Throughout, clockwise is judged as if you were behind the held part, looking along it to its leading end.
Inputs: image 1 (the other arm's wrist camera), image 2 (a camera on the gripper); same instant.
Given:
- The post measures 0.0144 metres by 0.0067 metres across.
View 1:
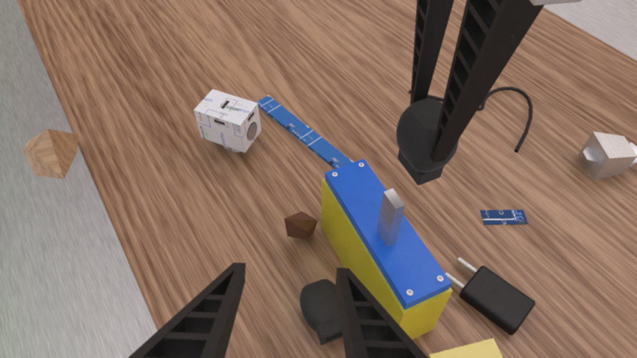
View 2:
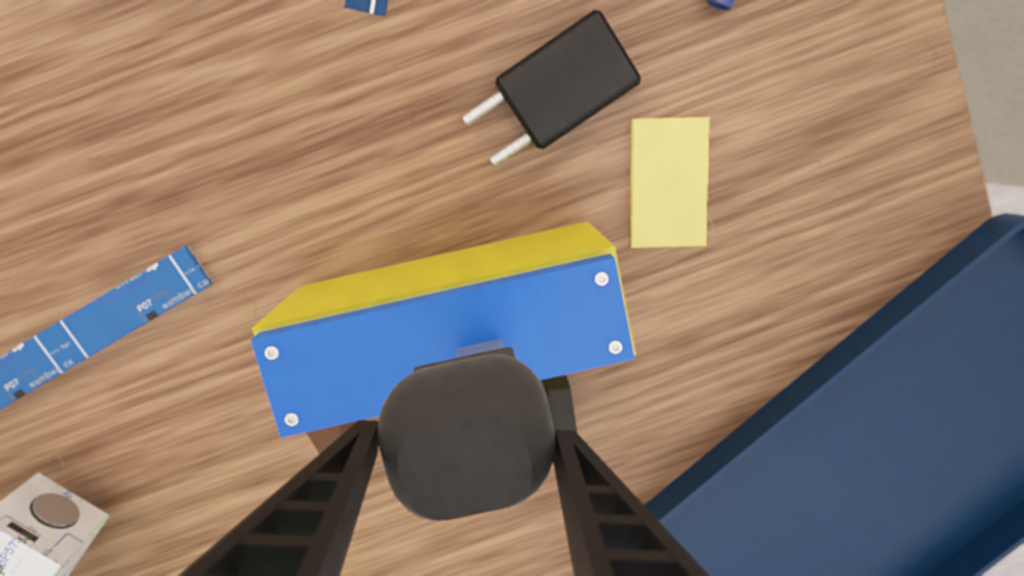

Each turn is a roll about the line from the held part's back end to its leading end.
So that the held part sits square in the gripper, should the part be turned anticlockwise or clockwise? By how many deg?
16 degrees clockwise
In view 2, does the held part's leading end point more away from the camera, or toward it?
away
